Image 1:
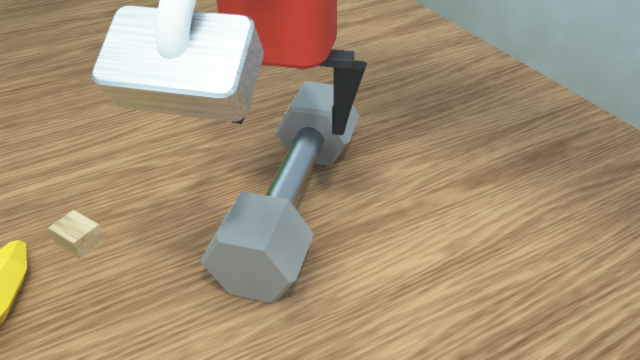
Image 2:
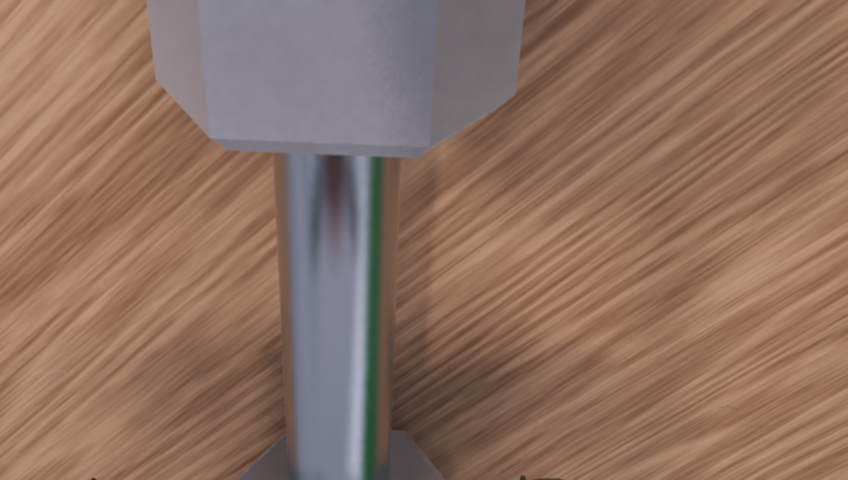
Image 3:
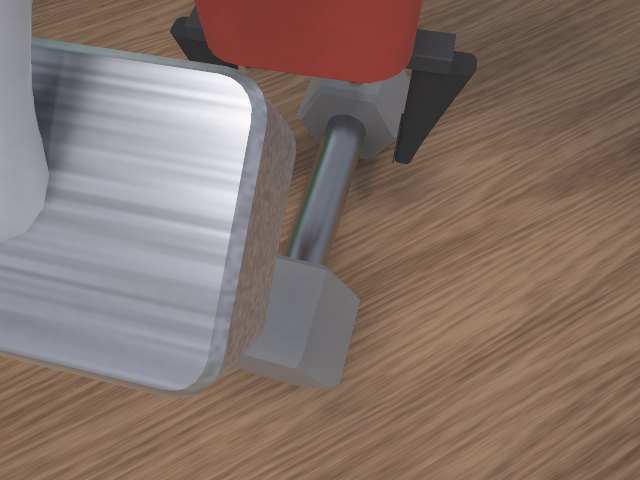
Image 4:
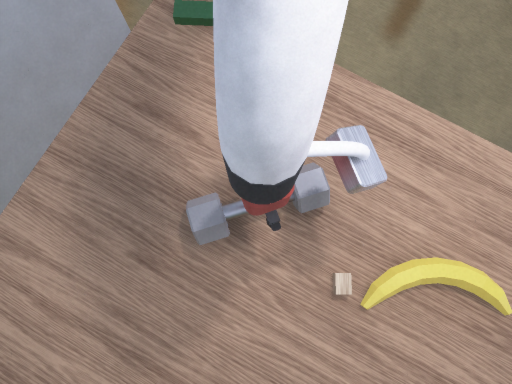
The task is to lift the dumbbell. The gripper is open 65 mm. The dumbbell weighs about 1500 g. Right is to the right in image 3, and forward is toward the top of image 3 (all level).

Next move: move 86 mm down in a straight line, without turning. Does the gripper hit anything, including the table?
Yes
